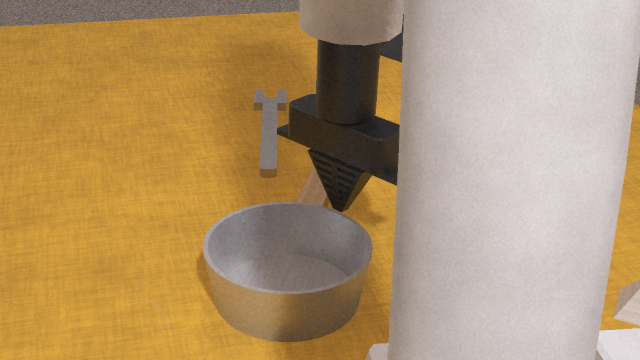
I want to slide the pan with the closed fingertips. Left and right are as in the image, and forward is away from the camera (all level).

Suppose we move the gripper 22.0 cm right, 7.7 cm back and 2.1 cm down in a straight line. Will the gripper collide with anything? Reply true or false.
true
